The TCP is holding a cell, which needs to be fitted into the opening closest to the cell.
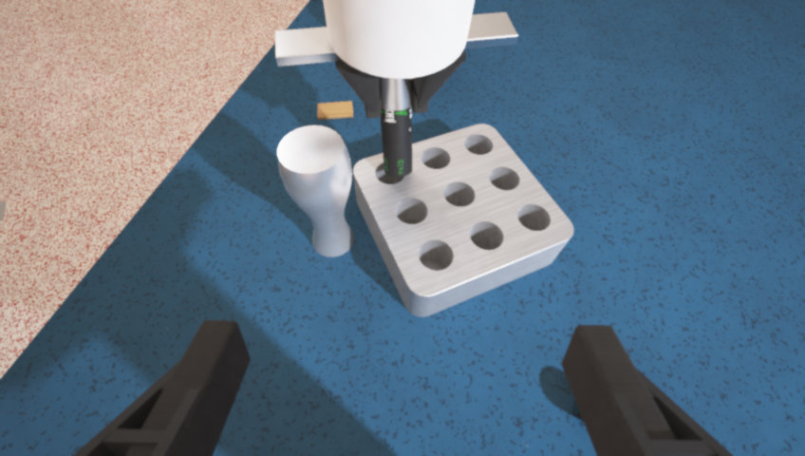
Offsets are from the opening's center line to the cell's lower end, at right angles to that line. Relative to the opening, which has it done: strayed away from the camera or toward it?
toward
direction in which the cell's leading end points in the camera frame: [0.04, 0.80, 0.60]
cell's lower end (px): [398, 170]
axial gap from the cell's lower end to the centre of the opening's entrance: 4.4 mm
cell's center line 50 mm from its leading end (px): [395, 102]
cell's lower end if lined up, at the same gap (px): [390, 168]
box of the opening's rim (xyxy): [375, 161, 405, 184]
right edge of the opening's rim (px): [405, 172]
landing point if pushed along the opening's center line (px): [398, 174]
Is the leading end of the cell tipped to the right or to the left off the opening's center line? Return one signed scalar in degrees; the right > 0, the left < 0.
3
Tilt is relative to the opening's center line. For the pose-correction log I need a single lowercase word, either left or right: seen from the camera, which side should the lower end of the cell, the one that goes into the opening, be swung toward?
left
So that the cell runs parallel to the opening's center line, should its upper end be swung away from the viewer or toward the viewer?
toward
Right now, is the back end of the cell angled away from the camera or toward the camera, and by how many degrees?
Away from the camera, 20 degrees
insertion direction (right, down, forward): [-0.01, 0.54, 0.84]
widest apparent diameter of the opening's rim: 30 px
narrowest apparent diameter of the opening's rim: 23 px
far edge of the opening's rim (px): [390, 161]
